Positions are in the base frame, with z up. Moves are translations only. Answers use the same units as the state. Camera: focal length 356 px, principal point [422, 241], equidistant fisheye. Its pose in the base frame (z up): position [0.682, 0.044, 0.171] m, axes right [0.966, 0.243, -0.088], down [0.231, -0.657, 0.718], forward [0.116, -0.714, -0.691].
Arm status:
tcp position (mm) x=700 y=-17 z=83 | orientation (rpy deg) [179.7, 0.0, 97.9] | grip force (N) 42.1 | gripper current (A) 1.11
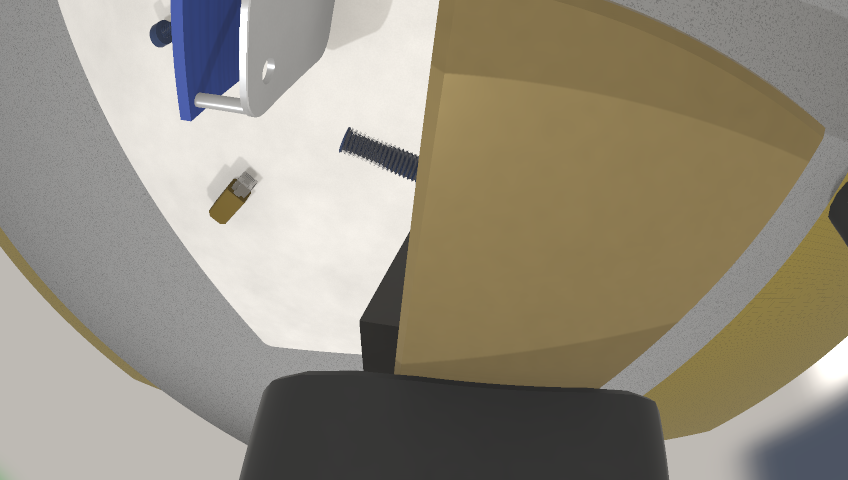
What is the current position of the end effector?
x=700 y=-17 z=83

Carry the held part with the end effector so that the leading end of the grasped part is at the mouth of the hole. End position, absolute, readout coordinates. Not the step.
x=667 y=-9 z=63
